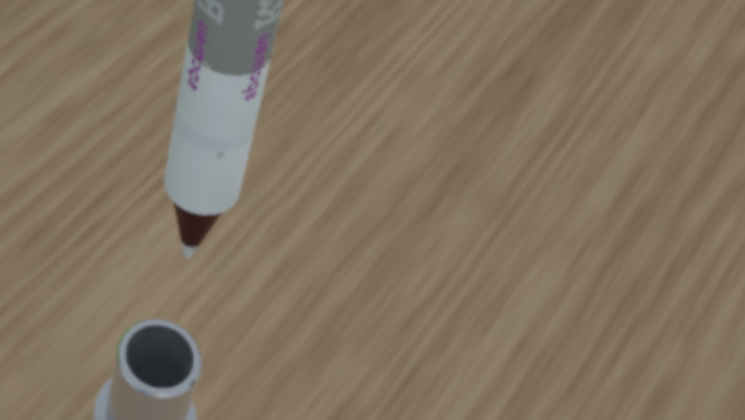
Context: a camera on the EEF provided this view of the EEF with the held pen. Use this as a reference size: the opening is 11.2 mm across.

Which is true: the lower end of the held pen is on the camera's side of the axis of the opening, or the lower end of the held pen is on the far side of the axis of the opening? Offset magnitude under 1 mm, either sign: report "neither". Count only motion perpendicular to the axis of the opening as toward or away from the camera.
far side
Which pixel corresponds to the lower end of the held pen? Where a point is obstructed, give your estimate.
x=187, y=255
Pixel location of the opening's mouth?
x=159, y=356
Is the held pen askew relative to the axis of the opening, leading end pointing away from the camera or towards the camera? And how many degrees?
towards, 4°
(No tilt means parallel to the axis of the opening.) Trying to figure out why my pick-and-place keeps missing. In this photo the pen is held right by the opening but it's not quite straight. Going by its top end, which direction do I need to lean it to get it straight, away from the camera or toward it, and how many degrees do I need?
Toward the camera, 4°
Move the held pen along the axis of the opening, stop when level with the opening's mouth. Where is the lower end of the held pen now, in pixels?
x=166, y=342
